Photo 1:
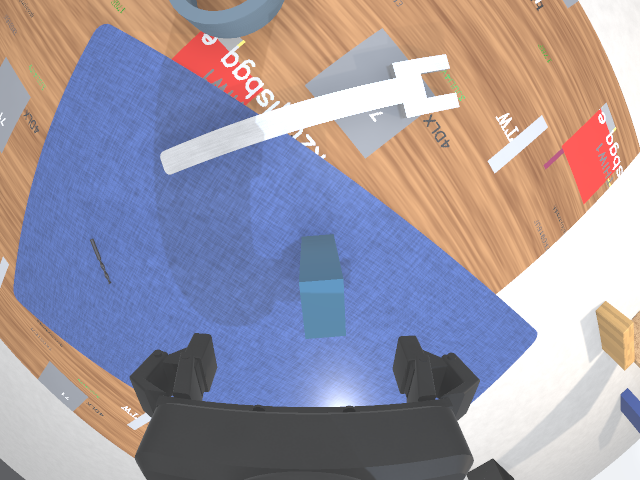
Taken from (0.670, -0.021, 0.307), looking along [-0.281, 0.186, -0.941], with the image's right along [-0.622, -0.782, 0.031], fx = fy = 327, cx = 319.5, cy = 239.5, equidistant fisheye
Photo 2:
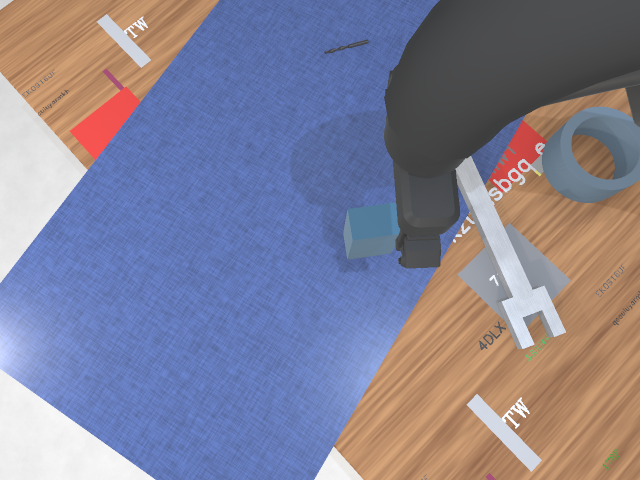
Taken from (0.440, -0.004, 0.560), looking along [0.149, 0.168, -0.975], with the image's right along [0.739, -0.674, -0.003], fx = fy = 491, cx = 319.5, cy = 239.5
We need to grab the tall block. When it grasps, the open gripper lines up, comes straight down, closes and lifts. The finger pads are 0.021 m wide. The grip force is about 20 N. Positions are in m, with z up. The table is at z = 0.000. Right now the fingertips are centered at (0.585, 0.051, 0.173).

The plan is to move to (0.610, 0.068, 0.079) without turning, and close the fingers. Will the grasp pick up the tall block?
No
